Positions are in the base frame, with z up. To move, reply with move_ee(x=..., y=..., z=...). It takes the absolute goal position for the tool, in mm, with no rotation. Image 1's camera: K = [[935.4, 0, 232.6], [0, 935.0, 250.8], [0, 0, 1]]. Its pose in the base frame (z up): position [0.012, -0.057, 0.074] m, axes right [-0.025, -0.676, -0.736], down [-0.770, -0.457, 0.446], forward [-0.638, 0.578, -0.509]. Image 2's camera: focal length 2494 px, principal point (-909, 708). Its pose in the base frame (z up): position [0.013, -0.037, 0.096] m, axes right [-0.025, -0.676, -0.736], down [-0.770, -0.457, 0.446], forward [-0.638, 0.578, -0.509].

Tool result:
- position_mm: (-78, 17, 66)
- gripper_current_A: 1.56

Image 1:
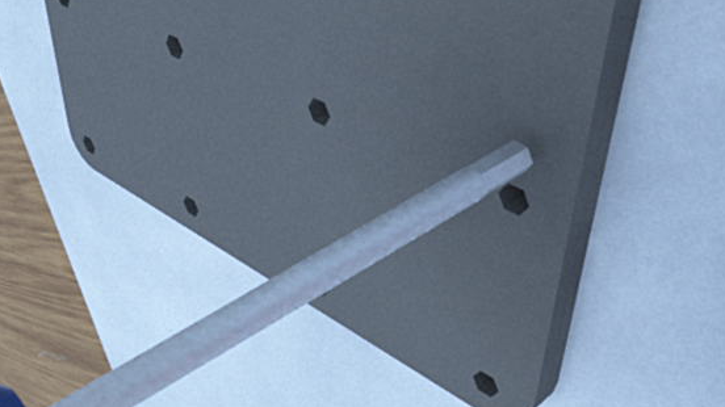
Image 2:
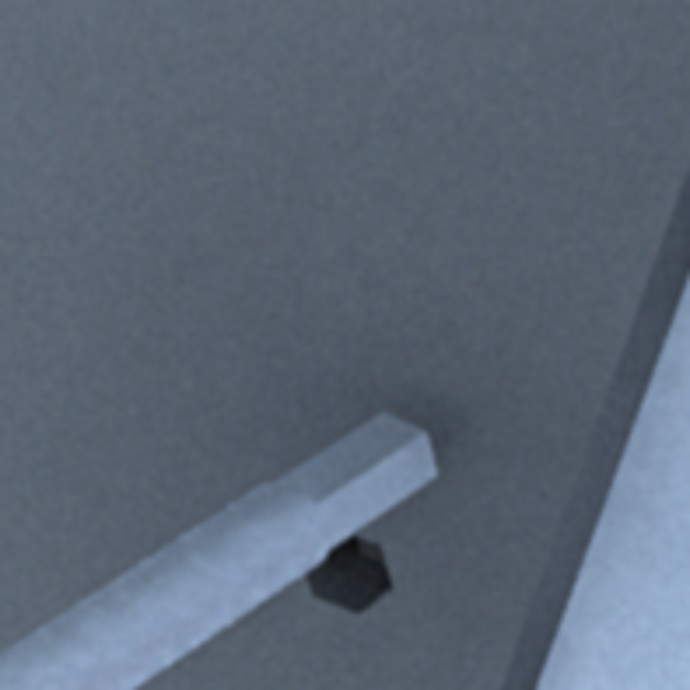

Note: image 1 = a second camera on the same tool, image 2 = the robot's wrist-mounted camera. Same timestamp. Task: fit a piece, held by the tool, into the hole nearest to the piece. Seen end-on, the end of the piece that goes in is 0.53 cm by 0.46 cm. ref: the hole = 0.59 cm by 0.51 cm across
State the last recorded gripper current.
1.56 A
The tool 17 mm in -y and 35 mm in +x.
move_ee(x=-43, y=0, z=66)
